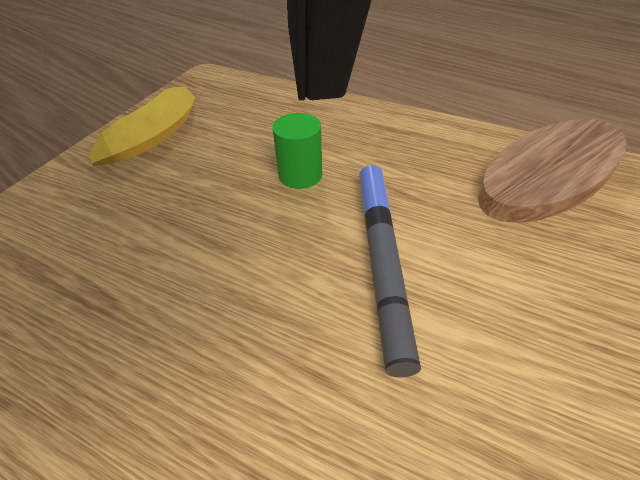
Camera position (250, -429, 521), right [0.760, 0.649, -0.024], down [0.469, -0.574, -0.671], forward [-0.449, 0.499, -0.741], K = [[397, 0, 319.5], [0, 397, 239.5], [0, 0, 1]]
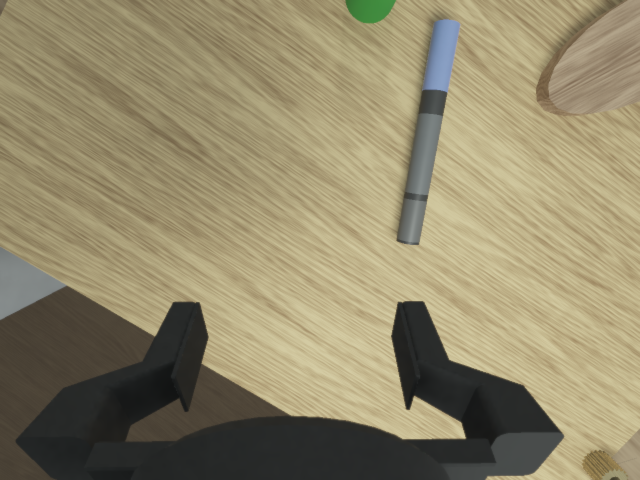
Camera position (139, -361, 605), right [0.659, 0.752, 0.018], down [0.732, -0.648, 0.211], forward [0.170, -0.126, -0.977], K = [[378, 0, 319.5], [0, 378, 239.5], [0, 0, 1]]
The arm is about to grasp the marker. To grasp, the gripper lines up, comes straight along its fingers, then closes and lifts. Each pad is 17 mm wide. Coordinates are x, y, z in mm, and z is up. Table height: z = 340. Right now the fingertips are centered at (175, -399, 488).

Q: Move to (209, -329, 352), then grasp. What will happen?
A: It's held firmly, and lifts cleanly.
